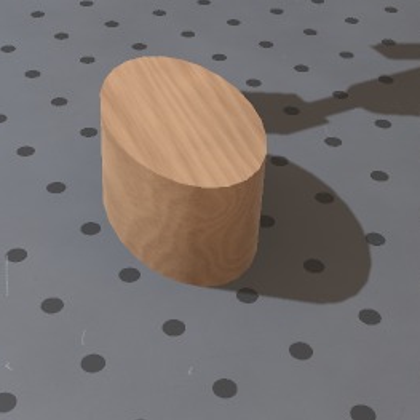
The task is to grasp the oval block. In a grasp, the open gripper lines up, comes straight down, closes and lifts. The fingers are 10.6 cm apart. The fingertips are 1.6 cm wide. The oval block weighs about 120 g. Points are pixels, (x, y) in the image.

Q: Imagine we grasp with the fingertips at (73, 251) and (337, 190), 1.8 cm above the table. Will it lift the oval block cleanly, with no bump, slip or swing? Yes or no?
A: Yes
